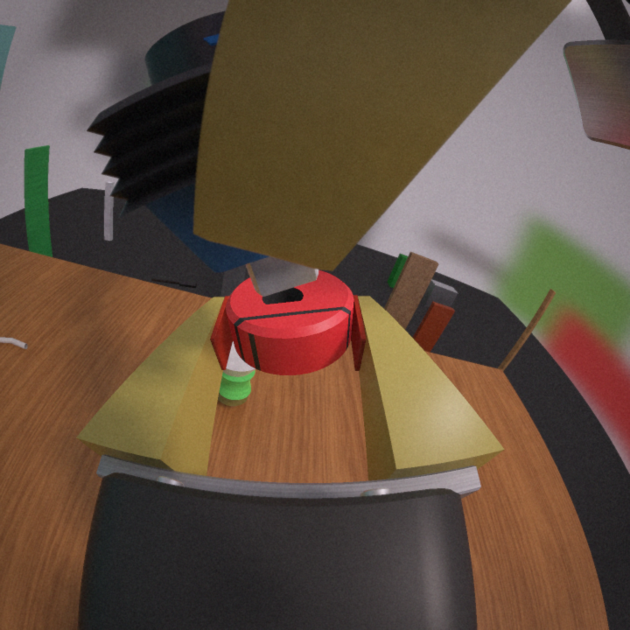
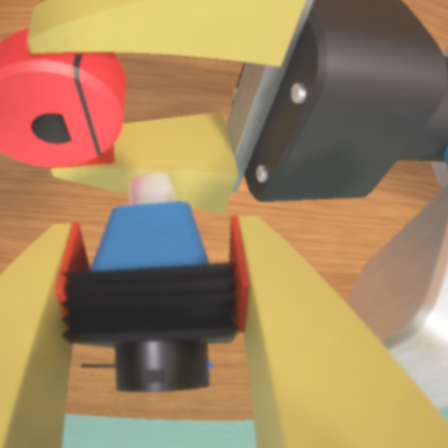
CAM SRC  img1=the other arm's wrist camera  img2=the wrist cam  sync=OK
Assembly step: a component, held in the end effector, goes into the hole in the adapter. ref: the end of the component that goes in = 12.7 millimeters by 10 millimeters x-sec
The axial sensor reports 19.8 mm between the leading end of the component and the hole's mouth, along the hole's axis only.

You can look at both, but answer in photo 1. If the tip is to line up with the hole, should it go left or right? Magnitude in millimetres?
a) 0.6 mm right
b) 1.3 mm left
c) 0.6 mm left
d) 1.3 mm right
b
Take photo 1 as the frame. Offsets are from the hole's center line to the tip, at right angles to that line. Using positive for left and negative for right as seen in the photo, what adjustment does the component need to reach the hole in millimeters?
+1.3 mm
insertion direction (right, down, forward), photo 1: [0.02, 0.81, 0.58]
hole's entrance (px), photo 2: (54, 129)
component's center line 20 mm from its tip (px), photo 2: (158, 268)
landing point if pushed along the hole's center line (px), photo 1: (292, 356)
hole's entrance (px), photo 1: (282, 296)
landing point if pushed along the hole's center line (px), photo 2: (157, 120)
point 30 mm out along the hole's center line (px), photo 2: (37, 228)
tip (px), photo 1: (286, 280)
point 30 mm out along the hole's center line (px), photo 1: (275, 200)
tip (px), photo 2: (156, 183)
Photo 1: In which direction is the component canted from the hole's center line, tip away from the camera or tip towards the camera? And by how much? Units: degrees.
1° away
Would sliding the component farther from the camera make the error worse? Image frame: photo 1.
No
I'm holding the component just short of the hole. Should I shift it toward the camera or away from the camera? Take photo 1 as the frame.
I should shift it away from the camera.
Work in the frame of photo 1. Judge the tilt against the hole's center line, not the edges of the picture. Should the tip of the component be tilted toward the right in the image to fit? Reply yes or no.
no
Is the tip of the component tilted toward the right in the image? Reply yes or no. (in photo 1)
yes
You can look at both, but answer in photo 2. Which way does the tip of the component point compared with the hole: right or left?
Left
